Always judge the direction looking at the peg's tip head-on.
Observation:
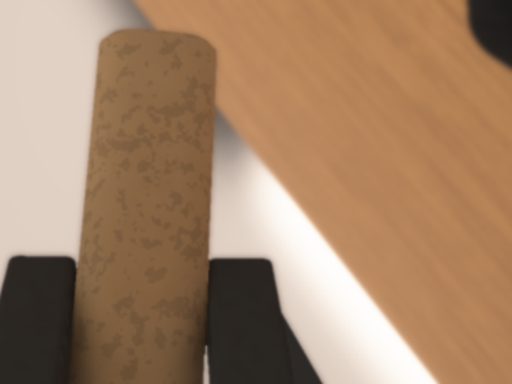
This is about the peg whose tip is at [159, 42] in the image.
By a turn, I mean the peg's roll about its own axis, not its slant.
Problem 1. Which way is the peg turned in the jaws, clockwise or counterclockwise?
Counterclockwise
